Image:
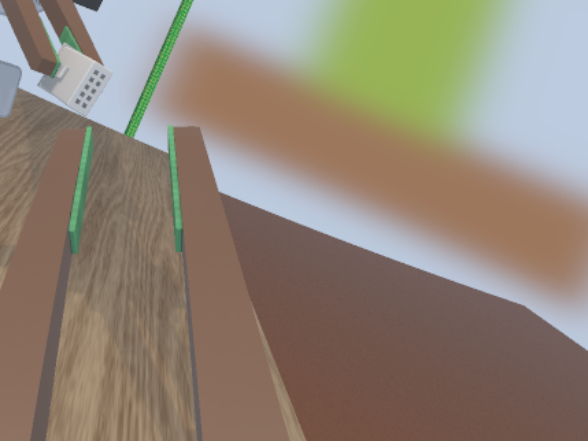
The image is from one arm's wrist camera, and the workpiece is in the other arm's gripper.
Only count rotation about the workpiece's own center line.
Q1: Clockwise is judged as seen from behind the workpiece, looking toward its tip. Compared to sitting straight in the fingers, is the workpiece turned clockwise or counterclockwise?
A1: Counterclockwise
